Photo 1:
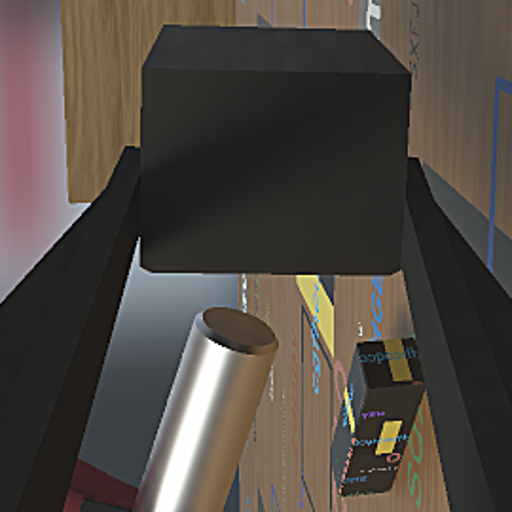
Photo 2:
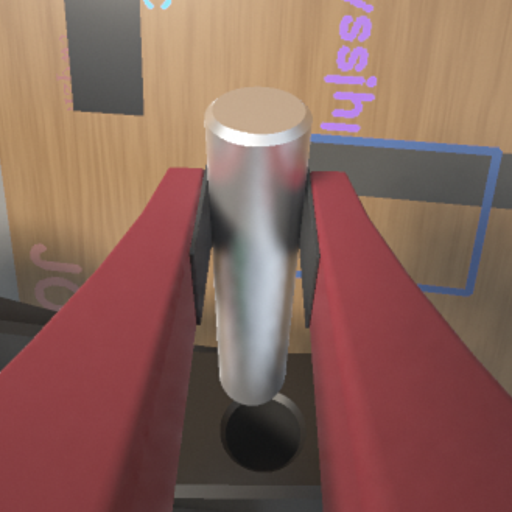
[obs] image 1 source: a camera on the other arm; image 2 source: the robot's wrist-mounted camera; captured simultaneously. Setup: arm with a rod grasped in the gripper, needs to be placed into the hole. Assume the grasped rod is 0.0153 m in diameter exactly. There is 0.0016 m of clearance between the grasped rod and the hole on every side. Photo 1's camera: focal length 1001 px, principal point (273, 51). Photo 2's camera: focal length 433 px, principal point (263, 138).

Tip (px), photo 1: (238, 325)
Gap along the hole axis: 16.5 mm
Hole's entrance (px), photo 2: (263, 427)
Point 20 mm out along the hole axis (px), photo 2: (264, 363)

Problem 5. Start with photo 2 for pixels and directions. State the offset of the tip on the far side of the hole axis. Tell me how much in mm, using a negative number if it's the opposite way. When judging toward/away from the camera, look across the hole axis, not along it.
0.6
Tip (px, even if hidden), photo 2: (252, 372)
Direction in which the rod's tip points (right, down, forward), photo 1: [0.31, -0.94, -0.15]
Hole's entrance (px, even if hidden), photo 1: (237, 229)
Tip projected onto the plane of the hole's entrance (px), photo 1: (241, 234)

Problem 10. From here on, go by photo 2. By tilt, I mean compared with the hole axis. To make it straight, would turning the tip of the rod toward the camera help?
Yes

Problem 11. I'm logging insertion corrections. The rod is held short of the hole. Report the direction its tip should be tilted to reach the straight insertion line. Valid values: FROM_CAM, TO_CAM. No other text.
TO_CAM

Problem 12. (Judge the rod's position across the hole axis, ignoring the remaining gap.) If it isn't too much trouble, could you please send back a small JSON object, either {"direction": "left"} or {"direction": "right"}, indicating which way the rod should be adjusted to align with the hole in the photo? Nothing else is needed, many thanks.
{"direction": "right"}

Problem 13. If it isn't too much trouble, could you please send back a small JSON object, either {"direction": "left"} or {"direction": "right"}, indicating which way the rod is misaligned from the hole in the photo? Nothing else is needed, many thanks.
{"direction": "left"}
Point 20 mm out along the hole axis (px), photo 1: (234, 337)
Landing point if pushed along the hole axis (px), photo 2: (251, 424)

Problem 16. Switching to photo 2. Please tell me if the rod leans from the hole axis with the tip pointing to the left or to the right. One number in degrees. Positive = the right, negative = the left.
-1

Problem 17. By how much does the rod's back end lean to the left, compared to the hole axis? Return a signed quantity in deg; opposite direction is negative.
-1

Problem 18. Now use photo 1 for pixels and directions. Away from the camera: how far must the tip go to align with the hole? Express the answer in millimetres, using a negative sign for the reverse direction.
2.8

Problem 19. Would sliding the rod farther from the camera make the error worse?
No
